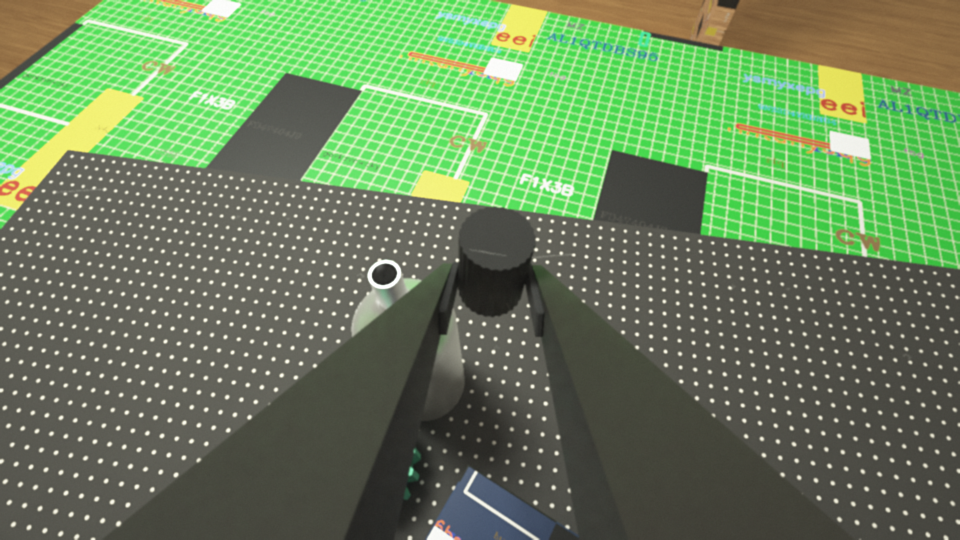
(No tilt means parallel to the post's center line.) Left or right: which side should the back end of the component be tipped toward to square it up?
Left

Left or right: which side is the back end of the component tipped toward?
Right

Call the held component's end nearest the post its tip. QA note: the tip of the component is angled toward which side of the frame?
Left

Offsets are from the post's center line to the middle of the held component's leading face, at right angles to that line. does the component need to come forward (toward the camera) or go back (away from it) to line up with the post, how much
back, 28 mm

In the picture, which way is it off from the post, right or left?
right

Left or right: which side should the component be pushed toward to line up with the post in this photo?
left

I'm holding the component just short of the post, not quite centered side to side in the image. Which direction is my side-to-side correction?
Leftward.
